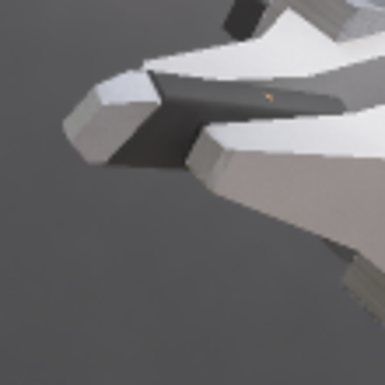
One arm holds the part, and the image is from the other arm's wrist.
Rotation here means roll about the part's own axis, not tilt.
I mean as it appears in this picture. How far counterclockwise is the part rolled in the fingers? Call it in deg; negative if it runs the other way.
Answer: -19

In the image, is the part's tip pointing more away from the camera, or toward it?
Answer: Toward
